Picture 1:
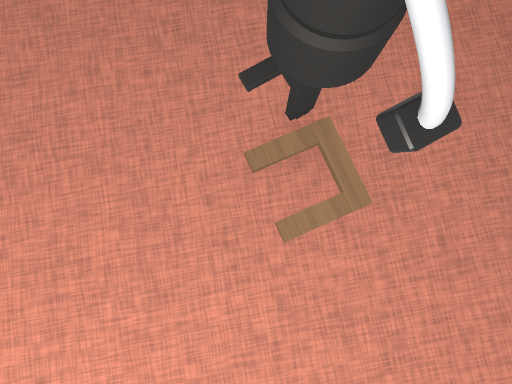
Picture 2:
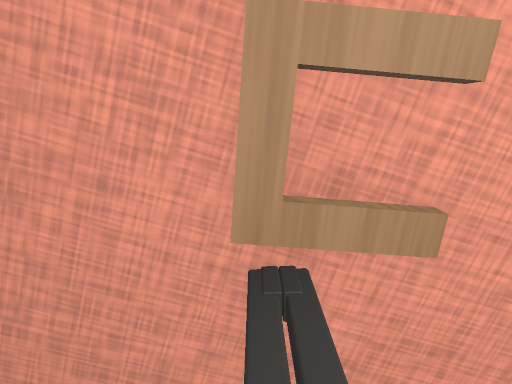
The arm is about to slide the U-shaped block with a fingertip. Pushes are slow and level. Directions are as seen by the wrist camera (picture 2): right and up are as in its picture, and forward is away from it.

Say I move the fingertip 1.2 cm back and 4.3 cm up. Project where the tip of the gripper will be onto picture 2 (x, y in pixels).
(279, 190)

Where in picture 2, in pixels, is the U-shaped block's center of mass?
(329, 139)

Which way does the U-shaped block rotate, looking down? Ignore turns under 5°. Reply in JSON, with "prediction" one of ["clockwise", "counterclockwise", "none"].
{"prediction": "clockwise"}
